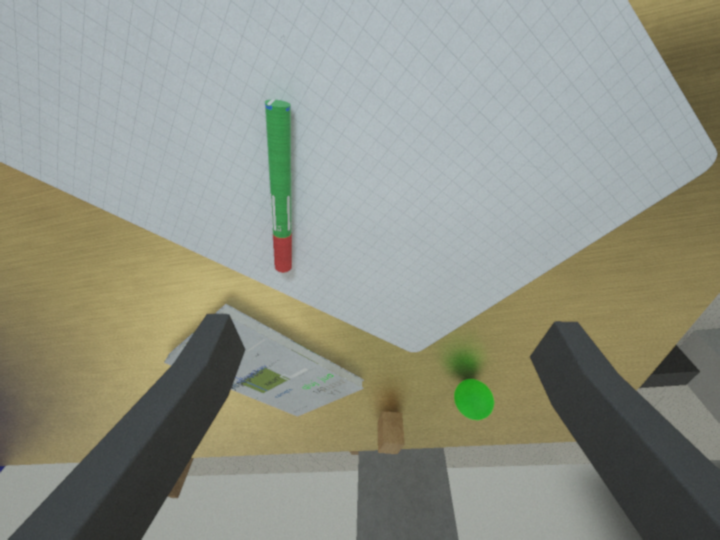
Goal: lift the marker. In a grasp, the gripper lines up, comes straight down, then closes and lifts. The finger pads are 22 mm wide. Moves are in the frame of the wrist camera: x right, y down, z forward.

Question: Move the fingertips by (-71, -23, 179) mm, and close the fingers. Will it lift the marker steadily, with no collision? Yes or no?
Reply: Yes

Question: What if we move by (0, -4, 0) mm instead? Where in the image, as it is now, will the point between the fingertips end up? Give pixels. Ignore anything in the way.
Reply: (388, 325)

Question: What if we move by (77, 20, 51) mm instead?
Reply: (524, 352)

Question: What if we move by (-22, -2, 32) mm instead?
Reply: (335, 315)

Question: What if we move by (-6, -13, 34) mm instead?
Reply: (369, 293)

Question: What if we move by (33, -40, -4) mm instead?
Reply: (484, 224)

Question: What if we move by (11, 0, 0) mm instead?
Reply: (419, 336)

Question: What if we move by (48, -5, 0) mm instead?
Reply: (522, 323)
